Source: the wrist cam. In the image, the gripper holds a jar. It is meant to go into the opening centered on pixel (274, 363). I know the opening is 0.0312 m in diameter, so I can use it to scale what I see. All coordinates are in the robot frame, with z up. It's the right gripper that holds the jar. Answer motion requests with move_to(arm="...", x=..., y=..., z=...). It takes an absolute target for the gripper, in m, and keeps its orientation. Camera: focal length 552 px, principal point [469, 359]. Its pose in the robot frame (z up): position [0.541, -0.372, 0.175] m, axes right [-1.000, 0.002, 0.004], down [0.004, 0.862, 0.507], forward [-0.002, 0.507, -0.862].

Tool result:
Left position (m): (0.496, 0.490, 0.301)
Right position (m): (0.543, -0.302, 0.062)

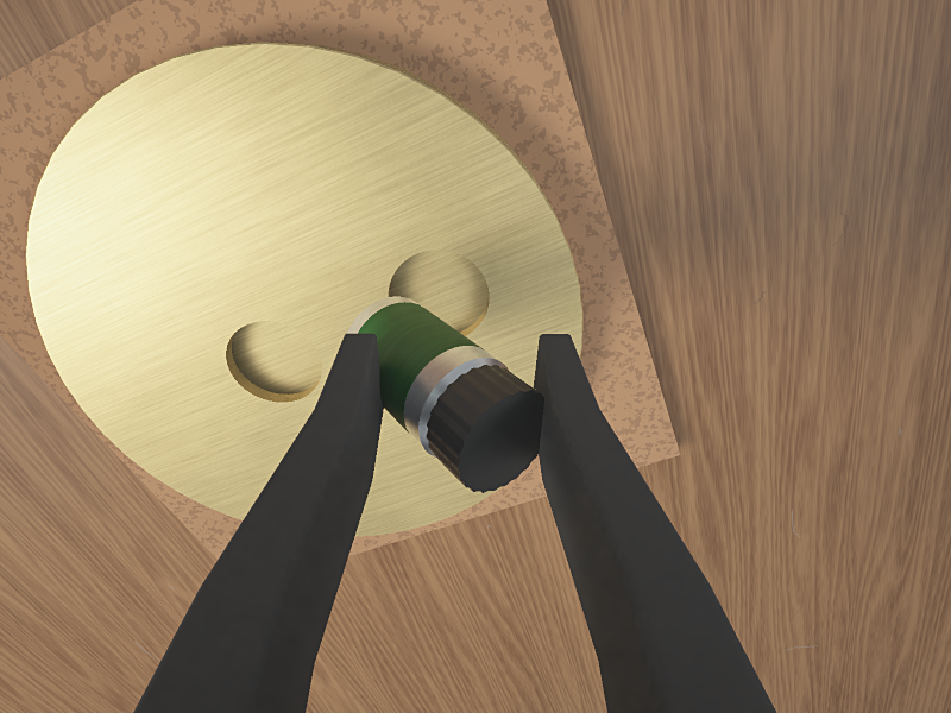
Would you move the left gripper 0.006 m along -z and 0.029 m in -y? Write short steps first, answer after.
Now at (0.496, 0.490, 0.301)
Move by (0.000, -0.029, -0.006)
x: 0.496 + 0.000 = 0.496
y: 0.490 - 0.029 = 0.461
z: 0.301 - 0.006 = 0.295
Final answer: move_to(arm="left", x=0.496, y=0.461, z=0.295)

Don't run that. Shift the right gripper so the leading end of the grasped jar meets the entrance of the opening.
move_to(arm="right", x=0.584, y=-0.282, z=0.042)
